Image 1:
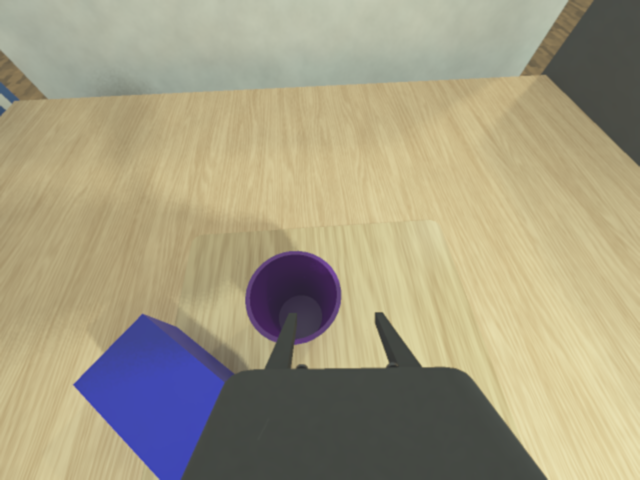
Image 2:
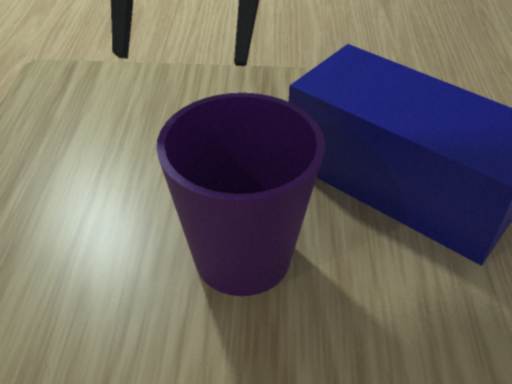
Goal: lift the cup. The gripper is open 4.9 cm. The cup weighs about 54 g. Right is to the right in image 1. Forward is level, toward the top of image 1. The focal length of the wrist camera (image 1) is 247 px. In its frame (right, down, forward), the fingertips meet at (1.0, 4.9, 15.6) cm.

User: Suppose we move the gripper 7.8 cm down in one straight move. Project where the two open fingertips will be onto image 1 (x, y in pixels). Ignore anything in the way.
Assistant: (304, 337) and (358, 336)

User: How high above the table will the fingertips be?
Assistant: 2.6 cm

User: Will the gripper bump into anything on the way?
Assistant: Yes.

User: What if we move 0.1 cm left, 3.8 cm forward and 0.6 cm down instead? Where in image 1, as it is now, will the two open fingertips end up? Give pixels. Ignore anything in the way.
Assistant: (298, 266) and (365, 265)

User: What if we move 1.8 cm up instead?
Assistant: (294, 310) and (380, 309)

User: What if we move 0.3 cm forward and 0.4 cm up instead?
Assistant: (296, 312) and (375, 311)

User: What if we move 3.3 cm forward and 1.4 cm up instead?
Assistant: (297, 260) and (372, 259)

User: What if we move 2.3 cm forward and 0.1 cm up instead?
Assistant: (298, 281) and (371, 280)

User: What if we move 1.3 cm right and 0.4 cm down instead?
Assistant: (317, 319) and (393, 318)

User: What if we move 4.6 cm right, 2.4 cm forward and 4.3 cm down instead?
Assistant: (358, 300) and (416, 299)

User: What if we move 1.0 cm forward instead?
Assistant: (297, 301) and (372, 300)
